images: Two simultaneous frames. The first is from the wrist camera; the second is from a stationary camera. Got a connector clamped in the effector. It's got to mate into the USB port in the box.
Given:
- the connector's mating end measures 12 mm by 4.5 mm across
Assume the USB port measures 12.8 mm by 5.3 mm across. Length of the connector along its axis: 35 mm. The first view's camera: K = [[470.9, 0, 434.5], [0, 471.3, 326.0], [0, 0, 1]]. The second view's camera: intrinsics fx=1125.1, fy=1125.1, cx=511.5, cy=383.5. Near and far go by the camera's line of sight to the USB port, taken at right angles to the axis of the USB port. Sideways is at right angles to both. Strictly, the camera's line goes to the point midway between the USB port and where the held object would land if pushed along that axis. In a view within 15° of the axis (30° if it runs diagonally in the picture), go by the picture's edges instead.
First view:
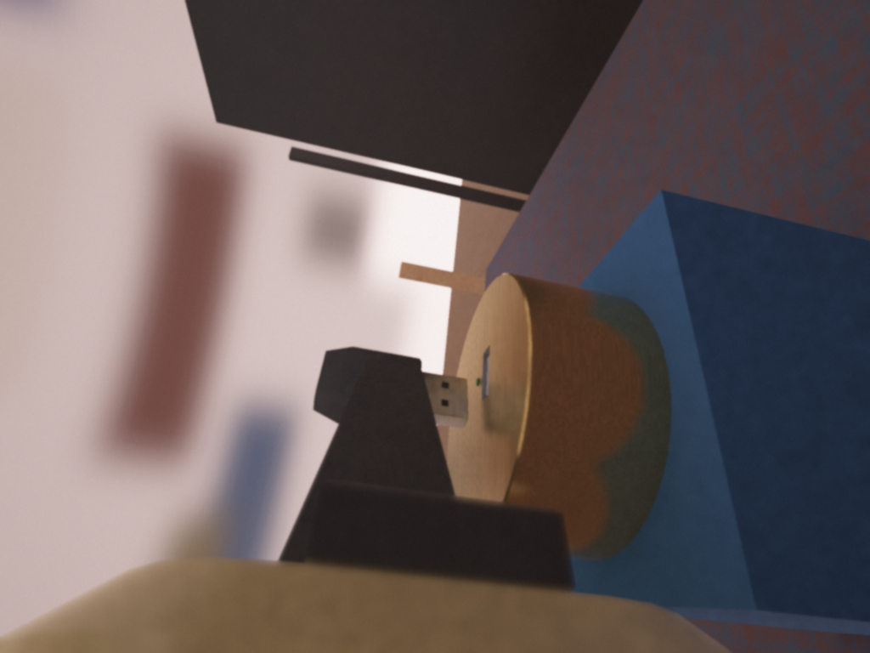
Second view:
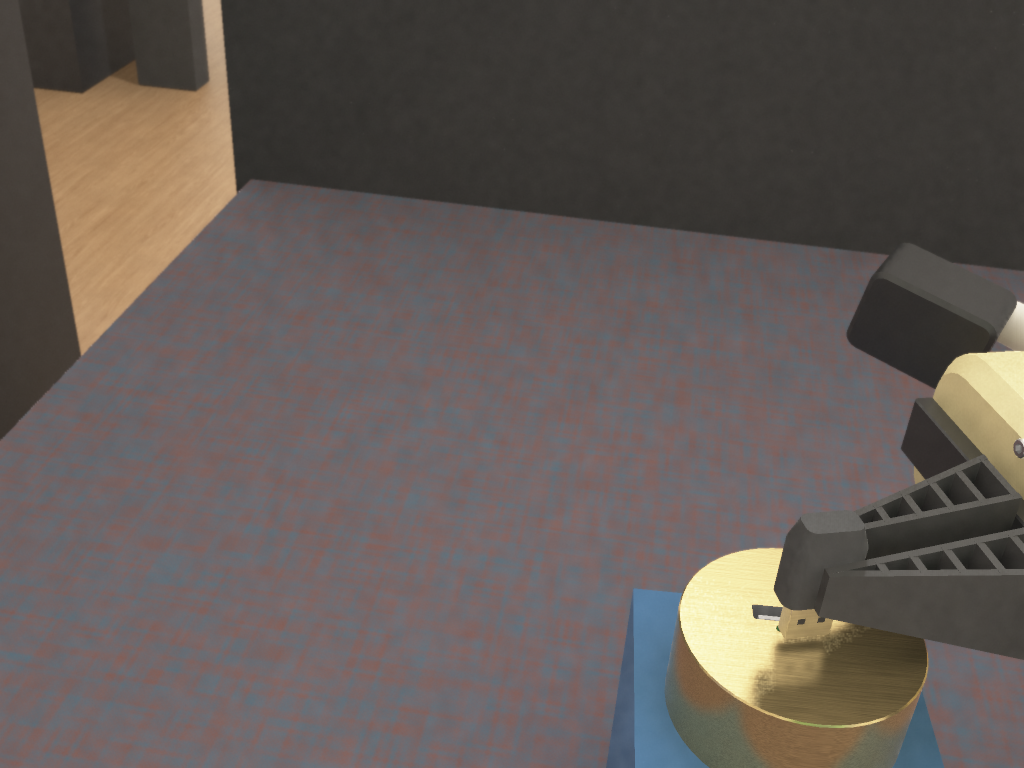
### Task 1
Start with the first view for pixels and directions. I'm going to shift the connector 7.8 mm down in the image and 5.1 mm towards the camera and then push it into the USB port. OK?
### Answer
No. That move goes the wrong way. Roll the connector 15° clockwise, as seen from its rear end. Move the connector 7.8 mm up in the image and 5.1 mm towards the camera. Then guide it straight in.
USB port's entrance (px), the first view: (485, 373)
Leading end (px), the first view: (465, 403)
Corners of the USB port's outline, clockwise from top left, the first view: (489, 344), (488, 394), (481, 402), (483, 353)
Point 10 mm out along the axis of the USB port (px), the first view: (444, 365)
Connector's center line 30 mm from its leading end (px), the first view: (341, 383)
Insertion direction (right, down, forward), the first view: [0.97, 0.18, 0.14]
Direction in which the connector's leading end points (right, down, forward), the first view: [0.97, 0.18, 0.14]
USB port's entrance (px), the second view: (777, 613)
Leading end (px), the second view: (803, 630)
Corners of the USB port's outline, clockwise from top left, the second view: (751, 604), (801, 609), (804, 623), (753, 618)
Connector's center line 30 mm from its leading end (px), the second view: (828, 538)
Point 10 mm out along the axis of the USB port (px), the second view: (784, 584)
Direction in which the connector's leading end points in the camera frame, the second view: [-0.05, 0.84, 0.54]
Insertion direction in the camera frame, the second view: [-0.05, 0.84, 0.54]
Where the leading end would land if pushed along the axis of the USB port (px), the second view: (801, 637)
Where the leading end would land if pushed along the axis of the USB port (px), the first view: (475, 404)
